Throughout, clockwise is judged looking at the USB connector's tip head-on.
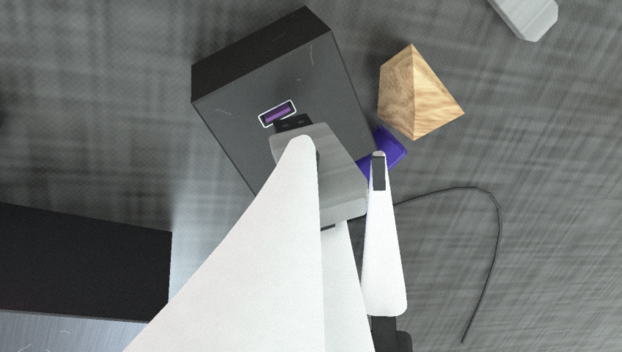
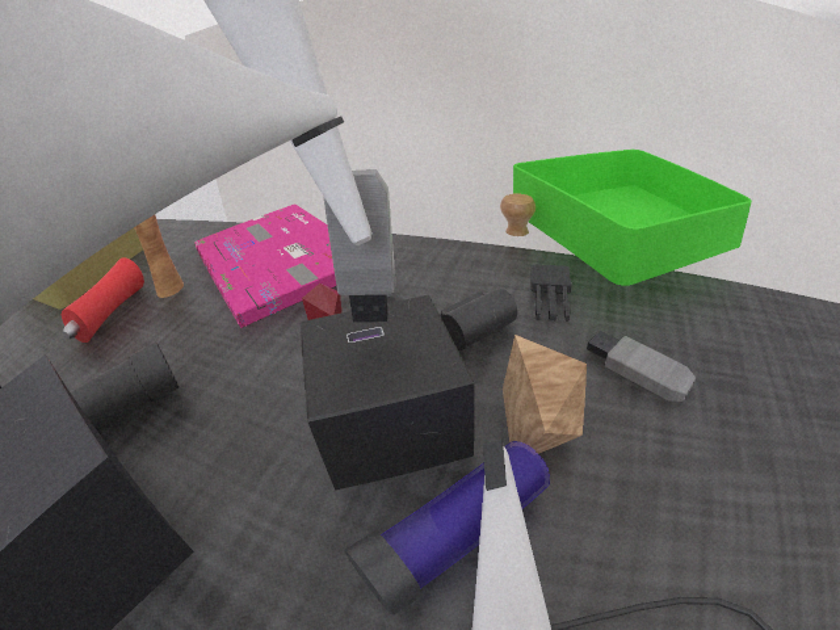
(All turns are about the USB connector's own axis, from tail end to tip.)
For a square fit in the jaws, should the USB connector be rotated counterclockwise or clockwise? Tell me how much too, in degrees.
Clockwise, 15°
